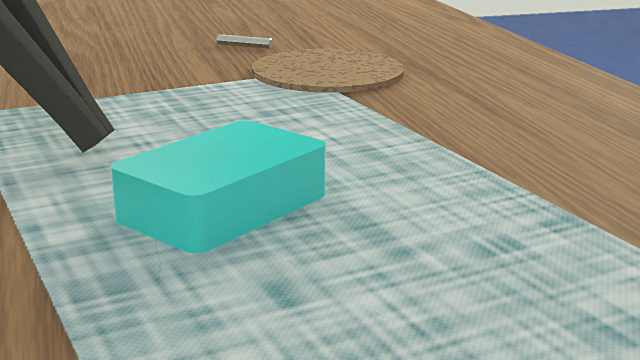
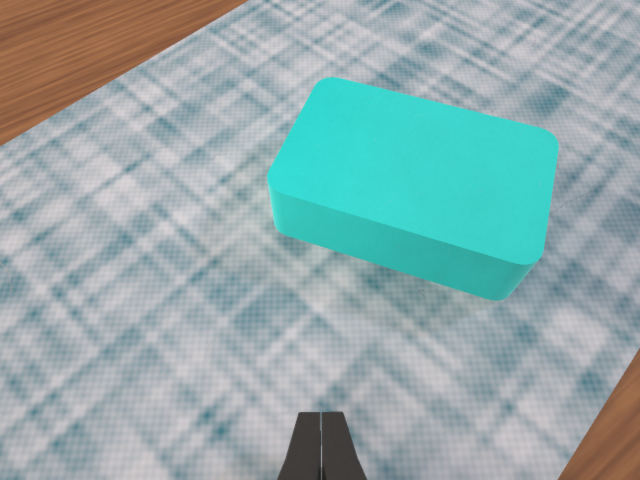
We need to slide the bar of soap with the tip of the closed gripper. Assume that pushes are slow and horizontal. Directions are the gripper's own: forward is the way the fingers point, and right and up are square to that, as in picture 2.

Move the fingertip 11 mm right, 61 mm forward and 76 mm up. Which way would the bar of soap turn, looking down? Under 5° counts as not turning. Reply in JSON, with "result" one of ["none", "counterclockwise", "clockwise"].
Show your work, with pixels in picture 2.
The push goes from [321, 441] to [347, 147].
In picture 2, it goes mostly up.
The center of mass is at [409, 182].
The push's line passes left of the center of mass.
Pushing up, left of the center of mass, turns it clockwise.
Answer: {"result": "clockwise"}
